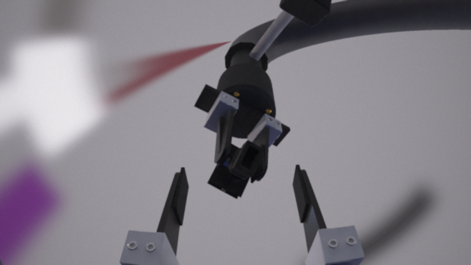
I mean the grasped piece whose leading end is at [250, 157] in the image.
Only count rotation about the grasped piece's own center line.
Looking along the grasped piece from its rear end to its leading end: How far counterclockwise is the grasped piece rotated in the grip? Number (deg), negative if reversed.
8

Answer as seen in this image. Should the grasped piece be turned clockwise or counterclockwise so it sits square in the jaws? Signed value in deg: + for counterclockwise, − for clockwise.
8

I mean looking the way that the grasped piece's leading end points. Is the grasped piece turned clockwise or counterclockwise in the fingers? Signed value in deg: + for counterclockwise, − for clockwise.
8

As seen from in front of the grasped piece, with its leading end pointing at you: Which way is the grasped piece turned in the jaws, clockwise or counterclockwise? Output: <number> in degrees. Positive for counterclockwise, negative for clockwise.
-8
